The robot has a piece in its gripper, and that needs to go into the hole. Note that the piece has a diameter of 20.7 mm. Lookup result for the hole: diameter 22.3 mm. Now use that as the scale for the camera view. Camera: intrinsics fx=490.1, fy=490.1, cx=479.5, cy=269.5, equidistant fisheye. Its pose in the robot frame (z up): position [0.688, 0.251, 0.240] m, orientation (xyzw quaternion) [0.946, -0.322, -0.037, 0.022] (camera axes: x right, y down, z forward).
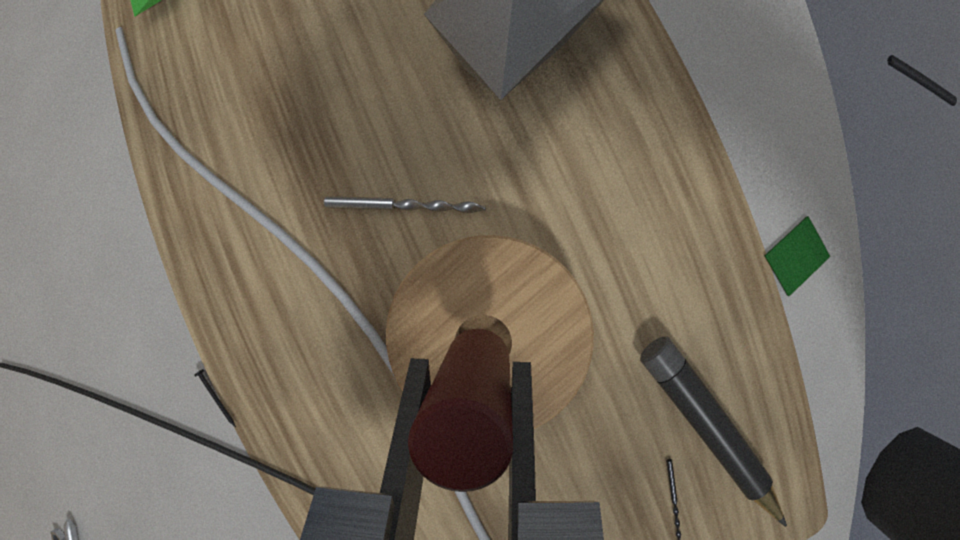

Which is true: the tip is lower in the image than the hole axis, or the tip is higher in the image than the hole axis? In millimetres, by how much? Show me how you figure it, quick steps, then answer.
Tip at (478, 358), hole at (483, 343)
Gap along the axis ≈ 25.8 mm
Pushed straight in, it lands at (482, 341)
Its miss has a component of 1.3 px toward the top of the picture
Scale that way ≈ 2.54 px/mm
Offset = 1.3 / 2.54 = 0.5 mm
Answer: higher, 0.5 mm
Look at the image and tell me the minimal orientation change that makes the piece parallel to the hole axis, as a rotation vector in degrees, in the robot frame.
[-1, 0, 0]
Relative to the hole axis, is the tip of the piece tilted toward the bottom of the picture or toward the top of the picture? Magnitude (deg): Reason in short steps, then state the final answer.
Tip at (478, 358)
50 mm back along its center line: (467, 411)
If it were straight, that would be at (465, 409)
The difference has a component of 1.7 px toward the bottom of the picture
At about 3.96 px/mm, that's 1.7 / 3.96 = 0.4 mm
Its rear end leans asin(0.4 / 50) = 0° that way
Answer: 0°
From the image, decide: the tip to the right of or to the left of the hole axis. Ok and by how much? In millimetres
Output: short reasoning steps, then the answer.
Tip at (478, 358), hole at (483, 343)
Gap along the axis ≈ 25.8 mm
Pushed straight in, it lands at (482, 341)
Its miss has a component of 0.8 px to the left
Scale that way ≈ 2.6 px/mm
Offset = 0.8 / 2.6 = 0.3 mm
Answer: left, 0.3 mm
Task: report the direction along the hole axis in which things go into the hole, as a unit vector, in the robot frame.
[0.00, 0.00, -1.00]
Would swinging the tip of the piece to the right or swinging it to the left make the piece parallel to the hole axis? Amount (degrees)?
0°
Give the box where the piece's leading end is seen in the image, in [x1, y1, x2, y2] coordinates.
[451, 331, 505, 384]
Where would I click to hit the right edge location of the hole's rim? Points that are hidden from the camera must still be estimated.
(512, 343)
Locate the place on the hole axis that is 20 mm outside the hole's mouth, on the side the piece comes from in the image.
(480, 355)
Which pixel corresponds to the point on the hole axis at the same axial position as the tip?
(479, 359)
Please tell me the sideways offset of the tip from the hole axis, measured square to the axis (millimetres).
0.6 mm
